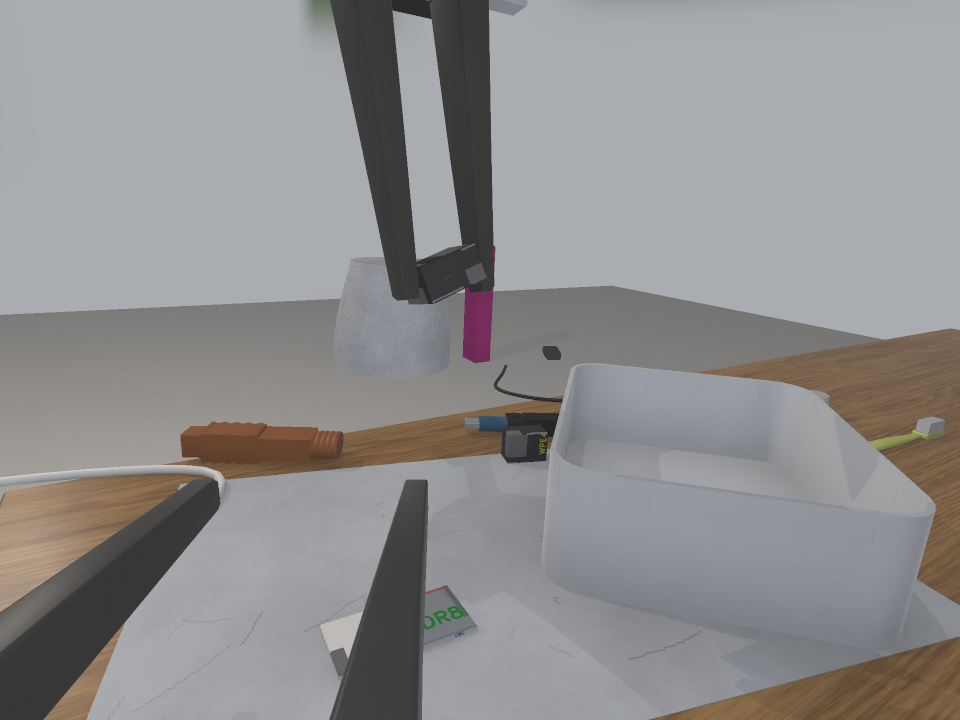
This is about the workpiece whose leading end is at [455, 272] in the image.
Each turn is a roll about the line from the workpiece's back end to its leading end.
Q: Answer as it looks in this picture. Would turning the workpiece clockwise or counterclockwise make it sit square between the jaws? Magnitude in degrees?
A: Clockwise, 17.4 deg
